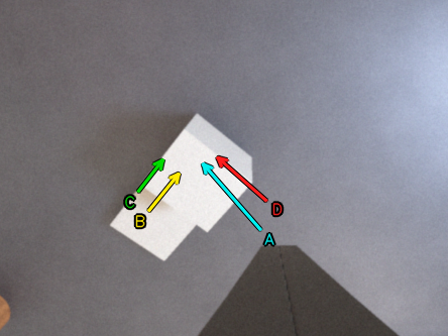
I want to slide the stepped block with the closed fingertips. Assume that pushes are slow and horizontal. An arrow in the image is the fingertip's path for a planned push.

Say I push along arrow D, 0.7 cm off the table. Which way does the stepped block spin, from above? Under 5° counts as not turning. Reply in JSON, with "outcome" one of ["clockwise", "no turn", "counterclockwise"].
{"outcome": "counterclockwise"}
